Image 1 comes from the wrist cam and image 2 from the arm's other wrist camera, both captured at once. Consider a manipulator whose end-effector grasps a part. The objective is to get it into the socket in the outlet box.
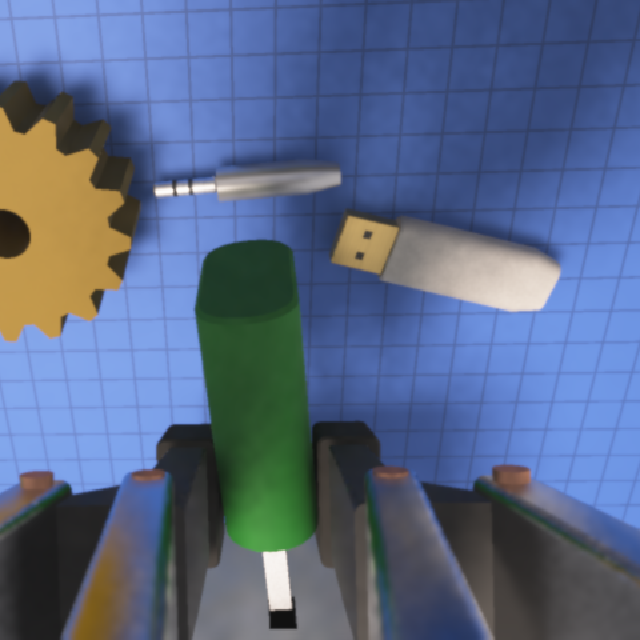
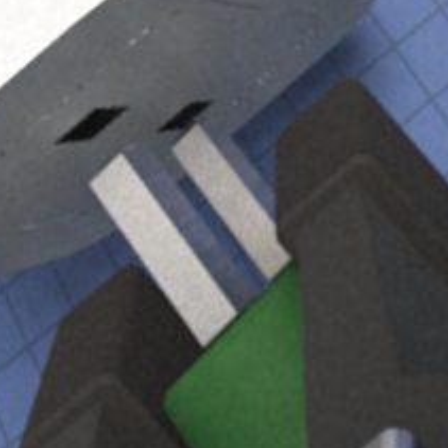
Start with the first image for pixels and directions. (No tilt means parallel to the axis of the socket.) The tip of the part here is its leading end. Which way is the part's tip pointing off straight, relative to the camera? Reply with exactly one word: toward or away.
toward

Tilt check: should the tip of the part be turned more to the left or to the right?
left

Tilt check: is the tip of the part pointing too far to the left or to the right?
right

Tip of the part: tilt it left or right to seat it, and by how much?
Left by 4.2°
